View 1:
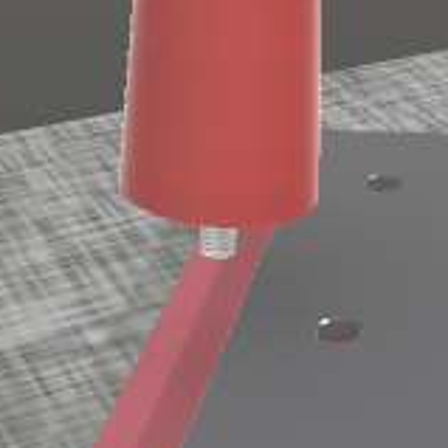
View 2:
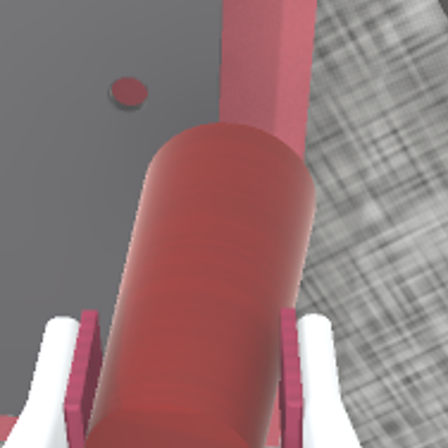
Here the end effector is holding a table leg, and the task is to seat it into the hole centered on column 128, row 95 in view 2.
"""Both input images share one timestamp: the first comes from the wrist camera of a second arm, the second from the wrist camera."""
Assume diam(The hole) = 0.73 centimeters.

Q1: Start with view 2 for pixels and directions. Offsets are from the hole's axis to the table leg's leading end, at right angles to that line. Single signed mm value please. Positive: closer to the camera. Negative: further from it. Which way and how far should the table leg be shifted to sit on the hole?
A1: 8.8
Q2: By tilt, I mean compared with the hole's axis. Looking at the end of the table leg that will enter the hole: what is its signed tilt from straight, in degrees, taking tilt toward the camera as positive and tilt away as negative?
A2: 4°
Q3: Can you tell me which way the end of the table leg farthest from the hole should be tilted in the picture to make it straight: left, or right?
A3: Right
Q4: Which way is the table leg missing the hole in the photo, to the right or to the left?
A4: It's missing it to the right.
